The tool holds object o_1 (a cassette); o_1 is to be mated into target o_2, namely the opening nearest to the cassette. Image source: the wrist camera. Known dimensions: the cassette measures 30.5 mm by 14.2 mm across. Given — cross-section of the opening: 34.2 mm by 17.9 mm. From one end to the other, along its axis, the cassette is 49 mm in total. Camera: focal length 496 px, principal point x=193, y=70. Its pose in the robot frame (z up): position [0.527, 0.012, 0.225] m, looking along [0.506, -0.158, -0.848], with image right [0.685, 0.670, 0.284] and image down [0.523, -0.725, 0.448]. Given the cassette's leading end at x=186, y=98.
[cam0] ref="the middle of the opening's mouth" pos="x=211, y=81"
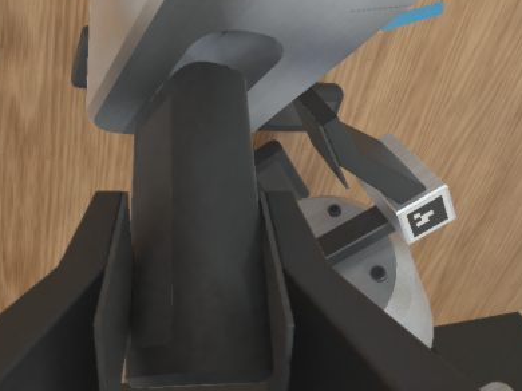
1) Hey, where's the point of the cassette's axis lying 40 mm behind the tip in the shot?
x=192, y=319
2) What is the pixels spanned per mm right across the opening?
5.2
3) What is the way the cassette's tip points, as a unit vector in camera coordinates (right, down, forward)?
[-0.03, -0.84, 0.54]
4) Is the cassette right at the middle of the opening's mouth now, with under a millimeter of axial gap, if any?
yes
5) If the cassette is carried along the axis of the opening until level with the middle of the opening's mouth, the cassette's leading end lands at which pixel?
x=186, y=96
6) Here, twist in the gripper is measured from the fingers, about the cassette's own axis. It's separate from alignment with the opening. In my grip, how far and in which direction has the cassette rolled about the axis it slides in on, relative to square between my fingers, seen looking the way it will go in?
26° clockwise
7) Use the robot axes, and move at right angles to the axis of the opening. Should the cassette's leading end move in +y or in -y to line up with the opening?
+y
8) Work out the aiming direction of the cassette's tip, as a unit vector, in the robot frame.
[-0.19, 0.50, -0.84]
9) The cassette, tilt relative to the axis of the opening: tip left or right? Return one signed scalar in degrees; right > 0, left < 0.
3
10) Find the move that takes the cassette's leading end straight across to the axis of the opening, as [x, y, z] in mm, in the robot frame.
[-0.4, 6.3, 3.8]
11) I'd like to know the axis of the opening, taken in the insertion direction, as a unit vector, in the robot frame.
[-0.25, 0.49, -0.84]
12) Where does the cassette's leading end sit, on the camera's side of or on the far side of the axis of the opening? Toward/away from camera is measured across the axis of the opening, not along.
far side
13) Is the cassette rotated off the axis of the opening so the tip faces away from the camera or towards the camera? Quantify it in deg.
away, 2 degrees
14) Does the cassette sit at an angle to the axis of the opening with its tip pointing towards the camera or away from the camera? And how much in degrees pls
away, 2 degrees
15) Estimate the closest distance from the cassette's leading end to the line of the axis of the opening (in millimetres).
7.3 mm
